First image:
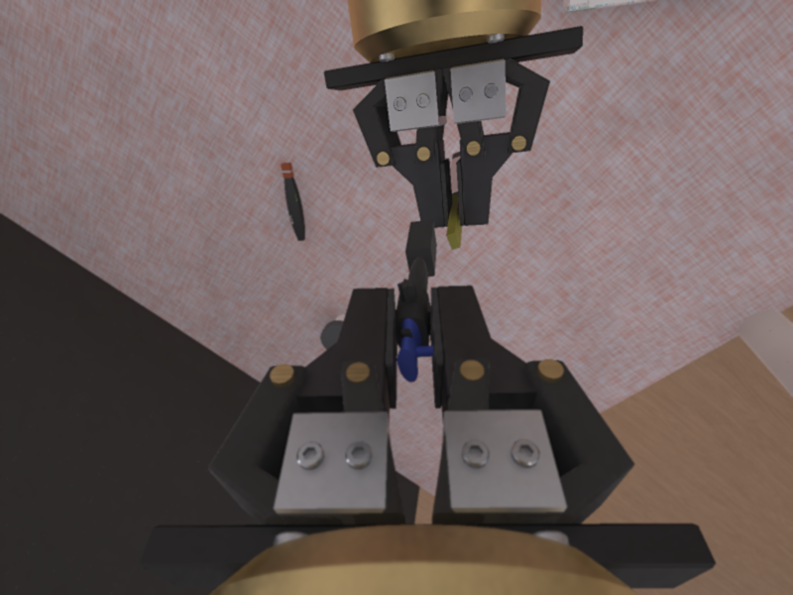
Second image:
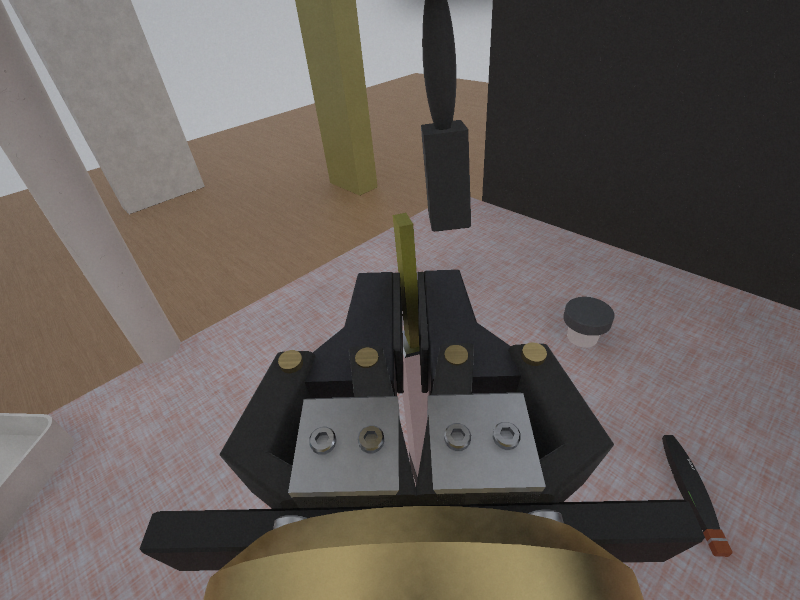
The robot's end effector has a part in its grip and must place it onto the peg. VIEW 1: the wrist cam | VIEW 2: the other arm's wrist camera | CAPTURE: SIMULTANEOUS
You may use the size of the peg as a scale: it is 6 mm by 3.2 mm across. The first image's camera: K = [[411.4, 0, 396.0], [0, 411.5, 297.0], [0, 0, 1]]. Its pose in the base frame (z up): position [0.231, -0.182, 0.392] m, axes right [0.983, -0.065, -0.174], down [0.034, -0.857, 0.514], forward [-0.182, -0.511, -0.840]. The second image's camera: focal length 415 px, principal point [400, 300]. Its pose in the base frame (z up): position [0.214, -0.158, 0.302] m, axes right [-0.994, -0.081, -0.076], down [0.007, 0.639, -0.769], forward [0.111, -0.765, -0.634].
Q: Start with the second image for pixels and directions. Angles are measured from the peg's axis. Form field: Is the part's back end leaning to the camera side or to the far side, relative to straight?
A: The back end leans 5.6° to the far side.
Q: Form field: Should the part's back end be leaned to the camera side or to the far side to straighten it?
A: The back end should be leaned 5.6° to the camera side.
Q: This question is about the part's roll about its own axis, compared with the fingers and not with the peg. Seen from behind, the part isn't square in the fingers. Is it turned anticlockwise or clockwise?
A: anticlockwise
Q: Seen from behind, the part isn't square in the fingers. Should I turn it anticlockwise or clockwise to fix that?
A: clockwise
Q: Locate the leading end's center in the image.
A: [448, 220]
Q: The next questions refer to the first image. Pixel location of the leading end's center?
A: [423, 234]
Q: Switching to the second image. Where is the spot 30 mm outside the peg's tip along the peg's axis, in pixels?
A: [389, 67]
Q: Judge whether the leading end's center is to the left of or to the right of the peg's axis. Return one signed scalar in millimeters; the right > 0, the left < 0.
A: 10.0
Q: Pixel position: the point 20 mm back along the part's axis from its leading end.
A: [442, 119]
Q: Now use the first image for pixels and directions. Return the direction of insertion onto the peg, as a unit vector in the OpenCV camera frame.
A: [0.16, -0.54, 0.83]
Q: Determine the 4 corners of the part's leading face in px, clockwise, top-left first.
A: [410, 221], [433, 218], [437, 246], [414, 248]
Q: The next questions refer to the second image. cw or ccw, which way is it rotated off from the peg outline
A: cw
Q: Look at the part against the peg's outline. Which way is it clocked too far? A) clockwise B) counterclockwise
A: A
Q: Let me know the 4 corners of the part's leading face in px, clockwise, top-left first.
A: [428, 213], [464, 209], [471, 228], [431, 232]
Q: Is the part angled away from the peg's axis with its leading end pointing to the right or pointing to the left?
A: Right
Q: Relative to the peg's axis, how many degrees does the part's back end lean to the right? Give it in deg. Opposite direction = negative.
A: -2.3
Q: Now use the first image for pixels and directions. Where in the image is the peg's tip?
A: [453, 241]
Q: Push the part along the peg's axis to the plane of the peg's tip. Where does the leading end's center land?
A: [424, 232]
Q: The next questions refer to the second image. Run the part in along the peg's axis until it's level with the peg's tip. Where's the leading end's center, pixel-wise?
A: [448, 224]
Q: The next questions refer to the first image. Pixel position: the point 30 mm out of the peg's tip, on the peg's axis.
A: [448, 285]
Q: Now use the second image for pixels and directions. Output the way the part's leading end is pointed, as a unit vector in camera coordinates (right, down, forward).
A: [0.12, 0.84, 0.53]
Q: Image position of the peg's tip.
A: [402, 219]
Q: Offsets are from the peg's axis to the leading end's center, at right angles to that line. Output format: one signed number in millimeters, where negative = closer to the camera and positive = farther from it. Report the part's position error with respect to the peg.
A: -3.8
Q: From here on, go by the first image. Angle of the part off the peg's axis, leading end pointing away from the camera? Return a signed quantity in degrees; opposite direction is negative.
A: -4.8
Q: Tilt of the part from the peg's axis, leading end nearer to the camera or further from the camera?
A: Nearer
